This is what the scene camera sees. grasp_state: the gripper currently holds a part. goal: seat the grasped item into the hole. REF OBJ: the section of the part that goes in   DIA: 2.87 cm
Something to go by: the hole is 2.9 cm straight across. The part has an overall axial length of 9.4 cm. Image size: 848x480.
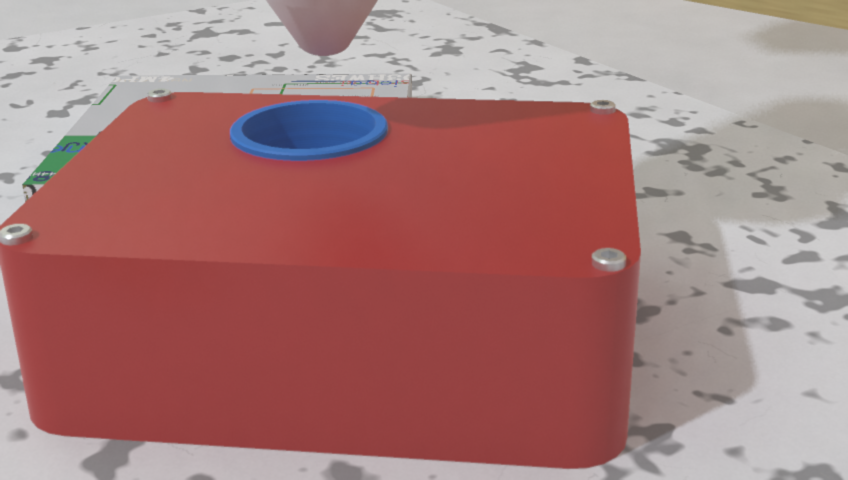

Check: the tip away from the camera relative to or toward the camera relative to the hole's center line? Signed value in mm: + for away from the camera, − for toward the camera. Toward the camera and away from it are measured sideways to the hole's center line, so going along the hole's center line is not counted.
1
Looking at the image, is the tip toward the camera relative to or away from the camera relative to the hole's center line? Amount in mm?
away, 1 mm
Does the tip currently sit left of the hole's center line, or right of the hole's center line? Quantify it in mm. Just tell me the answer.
right, 4 mm
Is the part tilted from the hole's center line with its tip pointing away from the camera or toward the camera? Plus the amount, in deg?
away, 19 deg
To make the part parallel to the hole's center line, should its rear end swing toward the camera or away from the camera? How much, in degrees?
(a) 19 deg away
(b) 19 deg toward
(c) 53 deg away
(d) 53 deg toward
a
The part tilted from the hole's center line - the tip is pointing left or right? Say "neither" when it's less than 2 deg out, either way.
neither
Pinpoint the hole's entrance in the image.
[308, 124]
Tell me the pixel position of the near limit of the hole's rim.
[309, 148]
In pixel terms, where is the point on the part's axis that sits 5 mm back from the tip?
[323, 20]
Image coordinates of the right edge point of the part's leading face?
[350, 39]
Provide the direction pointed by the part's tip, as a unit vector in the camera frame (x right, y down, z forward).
[-0.03, 0.71, 0.70]
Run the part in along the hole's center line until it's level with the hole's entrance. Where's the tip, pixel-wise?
[328, 122]
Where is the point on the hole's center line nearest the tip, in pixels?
[303, 42]
